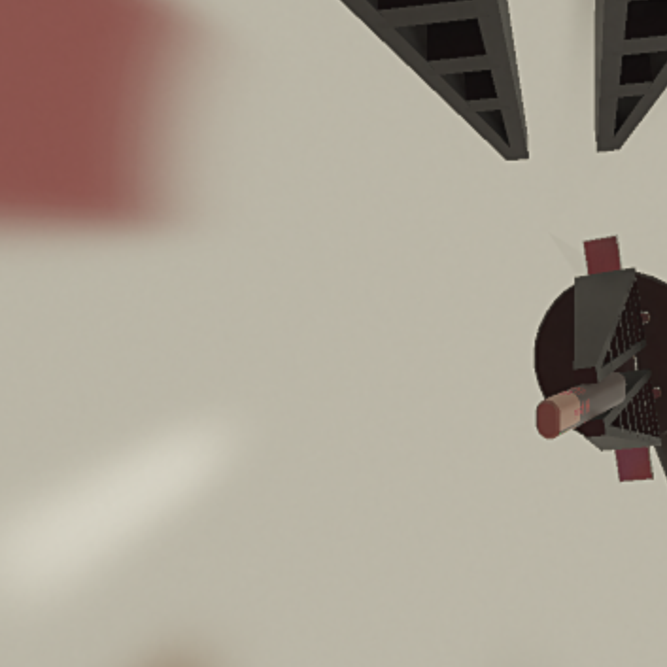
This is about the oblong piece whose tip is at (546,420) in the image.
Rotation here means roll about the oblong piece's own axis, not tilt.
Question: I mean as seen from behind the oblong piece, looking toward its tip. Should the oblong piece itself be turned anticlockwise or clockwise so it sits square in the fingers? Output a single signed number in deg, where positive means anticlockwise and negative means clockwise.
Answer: -10.7

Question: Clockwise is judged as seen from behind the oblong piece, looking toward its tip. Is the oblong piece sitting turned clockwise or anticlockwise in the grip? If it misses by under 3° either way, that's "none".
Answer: Anticlockwise

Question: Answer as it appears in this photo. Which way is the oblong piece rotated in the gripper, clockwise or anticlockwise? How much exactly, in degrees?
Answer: 10.7° clockwise
